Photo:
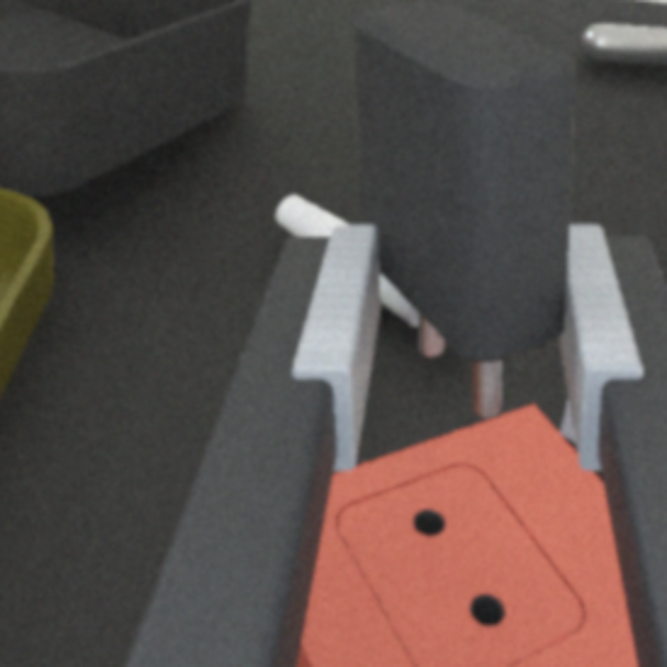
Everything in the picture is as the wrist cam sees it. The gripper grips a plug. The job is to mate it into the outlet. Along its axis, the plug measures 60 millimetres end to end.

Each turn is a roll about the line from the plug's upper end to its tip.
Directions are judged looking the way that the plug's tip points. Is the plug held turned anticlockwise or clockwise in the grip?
Anticlockwise
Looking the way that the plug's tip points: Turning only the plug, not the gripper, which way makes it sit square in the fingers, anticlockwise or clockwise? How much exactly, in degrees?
Clockwise, 30°
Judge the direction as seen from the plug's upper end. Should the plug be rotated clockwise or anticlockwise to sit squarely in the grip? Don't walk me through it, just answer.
Clockwise
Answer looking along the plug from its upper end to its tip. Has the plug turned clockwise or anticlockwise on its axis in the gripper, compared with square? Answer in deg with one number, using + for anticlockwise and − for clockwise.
30
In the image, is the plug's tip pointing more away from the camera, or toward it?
Away
